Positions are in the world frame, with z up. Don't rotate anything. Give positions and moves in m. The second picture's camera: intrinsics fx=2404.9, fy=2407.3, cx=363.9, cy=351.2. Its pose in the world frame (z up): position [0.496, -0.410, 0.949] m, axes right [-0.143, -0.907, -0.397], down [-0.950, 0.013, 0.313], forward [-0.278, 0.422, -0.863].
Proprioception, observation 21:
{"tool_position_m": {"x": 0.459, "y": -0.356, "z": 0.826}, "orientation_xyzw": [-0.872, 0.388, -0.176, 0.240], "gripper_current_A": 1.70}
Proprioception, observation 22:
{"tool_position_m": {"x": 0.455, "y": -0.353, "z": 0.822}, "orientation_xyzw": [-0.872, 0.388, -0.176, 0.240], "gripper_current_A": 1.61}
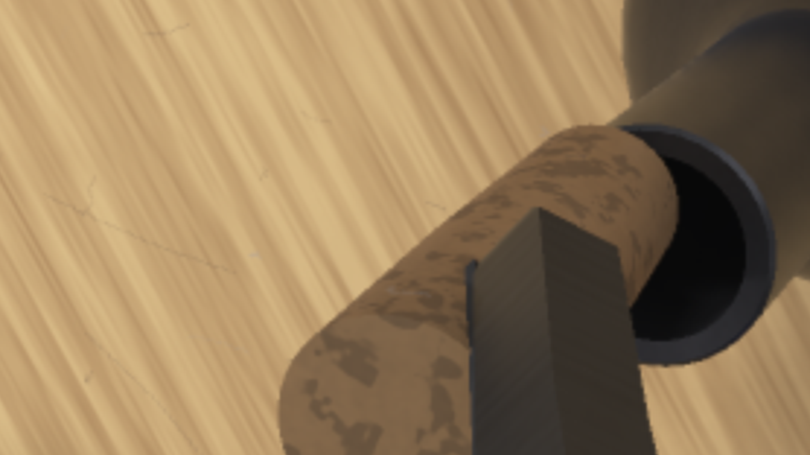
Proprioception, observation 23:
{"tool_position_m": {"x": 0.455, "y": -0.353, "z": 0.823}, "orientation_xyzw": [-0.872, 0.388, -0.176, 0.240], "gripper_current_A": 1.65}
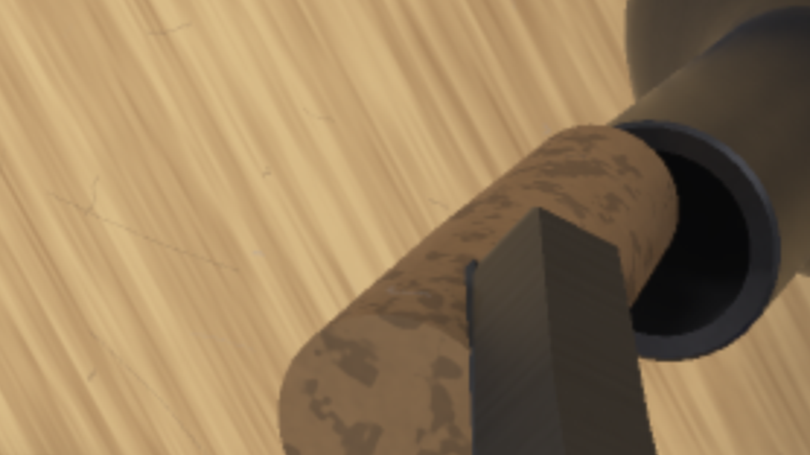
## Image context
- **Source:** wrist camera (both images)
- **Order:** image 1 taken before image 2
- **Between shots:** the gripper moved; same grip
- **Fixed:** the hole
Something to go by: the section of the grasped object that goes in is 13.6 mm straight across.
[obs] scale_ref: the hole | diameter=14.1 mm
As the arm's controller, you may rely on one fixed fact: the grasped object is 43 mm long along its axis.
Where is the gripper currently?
{"x": 0.455, "y": -0.353, "z": 0.823}
